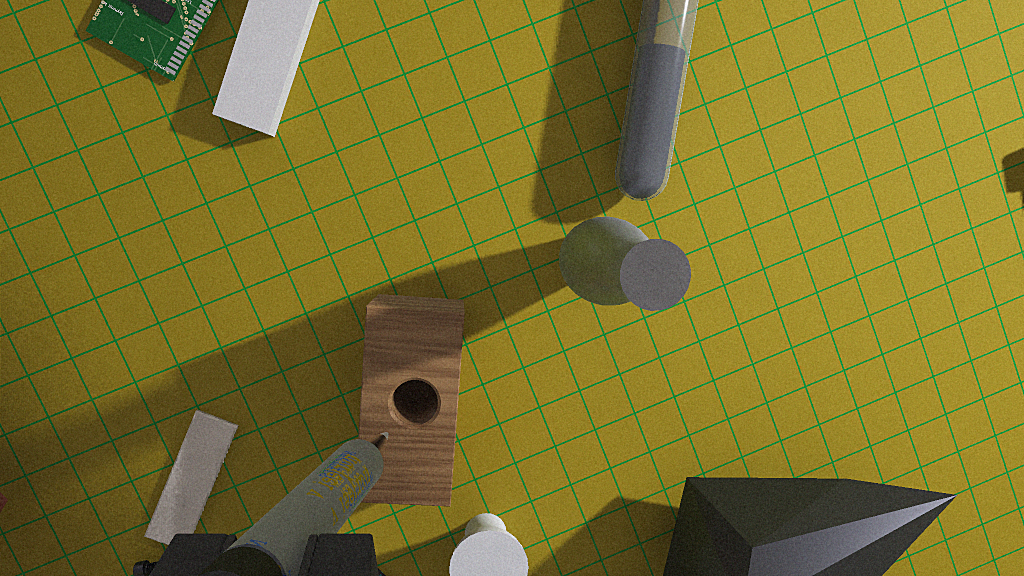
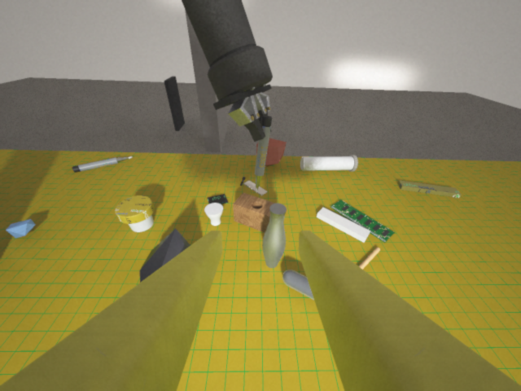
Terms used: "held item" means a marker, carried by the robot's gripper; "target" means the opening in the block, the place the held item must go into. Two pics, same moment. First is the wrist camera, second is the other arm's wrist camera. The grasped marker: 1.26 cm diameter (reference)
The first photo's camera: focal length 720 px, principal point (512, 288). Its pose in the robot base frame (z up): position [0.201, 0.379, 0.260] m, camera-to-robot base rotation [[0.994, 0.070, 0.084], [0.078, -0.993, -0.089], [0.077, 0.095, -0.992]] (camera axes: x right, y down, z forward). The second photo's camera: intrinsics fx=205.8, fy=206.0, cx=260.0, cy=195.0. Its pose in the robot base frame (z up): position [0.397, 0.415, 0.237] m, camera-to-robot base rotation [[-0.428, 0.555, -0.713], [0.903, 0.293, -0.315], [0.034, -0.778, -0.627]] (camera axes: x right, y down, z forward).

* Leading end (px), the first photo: (386, 434)
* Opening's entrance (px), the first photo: (414, 403)
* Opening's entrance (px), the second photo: (257, 205)
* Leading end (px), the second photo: (256, 192)
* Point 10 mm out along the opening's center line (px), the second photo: (257, 199)
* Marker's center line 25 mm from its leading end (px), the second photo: (258, 177)
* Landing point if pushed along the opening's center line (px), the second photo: (256, 201)
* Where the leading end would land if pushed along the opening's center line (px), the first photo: (391, 417)
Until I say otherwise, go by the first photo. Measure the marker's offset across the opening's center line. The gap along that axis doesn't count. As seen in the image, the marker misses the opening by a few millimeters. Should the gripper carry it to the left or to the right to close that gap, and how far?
To the right, 5.7 mm
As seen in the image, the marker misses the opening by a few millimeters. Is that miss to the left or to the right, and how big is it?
To the left, 5.7 mm
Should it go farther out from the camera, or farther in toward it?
Farther in toward the camera, 6.3 mm.
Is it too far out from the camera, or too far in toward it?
Too far out from the camera, 6.3 mm.
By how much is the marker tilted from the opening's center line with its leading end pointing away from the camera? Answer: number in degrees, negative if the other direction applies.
0.6
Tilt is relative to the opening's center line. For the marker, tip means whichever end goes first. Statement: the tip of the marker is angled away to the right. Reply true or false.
true
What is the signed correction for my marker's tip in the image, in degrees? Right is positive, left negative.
-8.2°
